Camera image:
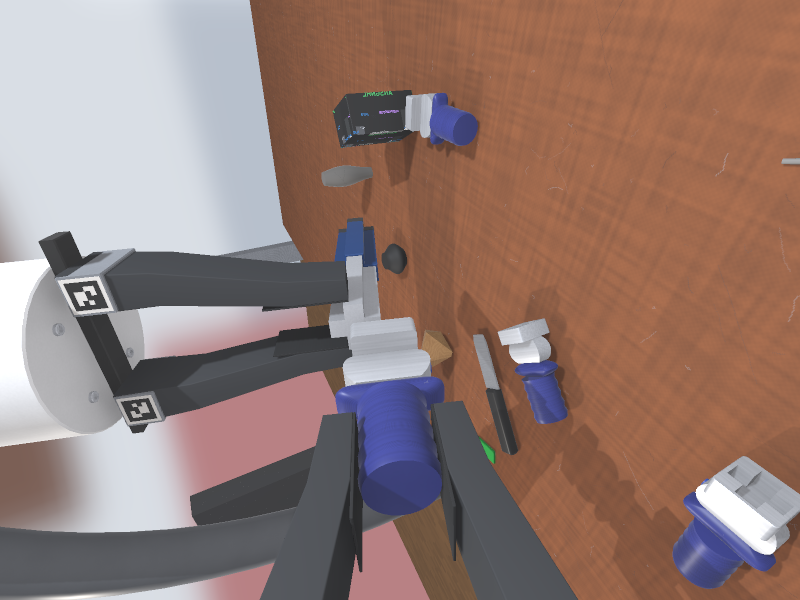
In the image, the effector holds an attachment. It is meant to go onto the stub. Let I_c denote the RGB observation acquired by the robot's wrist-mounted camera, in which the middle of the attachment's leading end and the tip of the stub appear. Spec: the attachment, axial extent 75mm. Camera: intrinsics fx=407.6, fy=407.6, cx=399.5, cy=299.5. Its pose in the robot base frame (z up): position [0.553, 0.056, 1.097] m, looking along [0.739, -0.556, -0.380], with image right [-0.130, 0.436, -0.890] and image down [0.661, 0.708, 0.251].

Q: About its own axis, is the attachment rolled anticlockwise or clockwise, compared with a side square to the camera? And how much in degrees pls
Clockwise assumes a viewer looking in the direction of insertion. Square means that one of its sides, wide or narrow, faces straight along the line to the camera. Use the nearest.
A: clockwise, 1.2 degrees
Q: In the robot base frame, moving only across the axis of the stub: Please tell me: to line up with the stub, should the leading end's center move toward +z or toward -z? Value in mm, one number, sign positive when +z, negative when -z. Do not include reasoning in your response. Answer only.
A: 11.1
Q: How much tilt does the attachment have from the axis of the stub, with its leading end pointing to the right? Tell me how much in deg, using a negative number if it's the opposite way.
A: -0.7
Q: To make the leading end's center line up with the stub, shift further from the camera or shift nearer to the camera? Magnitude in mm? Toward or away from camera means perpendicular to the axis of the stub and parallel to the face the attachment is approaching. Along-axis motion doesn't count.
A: nearer, 9.0 mm
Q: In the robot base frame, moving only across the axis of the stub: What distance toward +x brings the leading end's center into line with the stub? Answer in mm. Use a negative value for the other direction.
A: -7.0
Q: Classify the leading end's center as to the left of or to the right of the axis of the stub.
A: right
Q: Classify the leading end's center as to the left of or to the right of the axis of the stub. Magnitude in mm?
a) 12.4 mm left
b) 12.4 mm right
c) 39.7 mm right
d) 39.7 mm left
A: b
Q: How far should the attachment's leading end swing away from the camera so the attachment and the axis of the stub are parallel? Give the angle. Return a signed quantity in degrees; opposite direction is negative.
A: 0.3
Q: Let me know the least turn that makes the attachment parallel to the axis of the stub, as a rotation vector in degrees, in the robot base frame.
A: [1, 0, 0]
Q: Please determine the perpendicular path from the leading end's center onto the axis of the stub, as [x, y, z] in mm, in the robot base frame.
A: [-7.0, -7.9, 11.1]
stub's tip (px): [355, 327]
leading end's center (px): [384, 346]
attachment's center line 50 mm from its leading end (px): [394, 427]
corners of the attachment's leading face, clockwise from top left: [350, 323], [413, 316], [416, 367], [357, 374]
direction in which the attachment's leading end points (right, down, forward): [-0.10, -0.45, 0.89]
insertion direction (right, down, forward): [-0.09, -0.45, 0.89]
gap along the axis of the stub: 2.7 mm
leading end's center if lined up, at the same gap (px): [355, 330]
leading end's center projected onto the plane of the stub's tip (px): [384, 342]
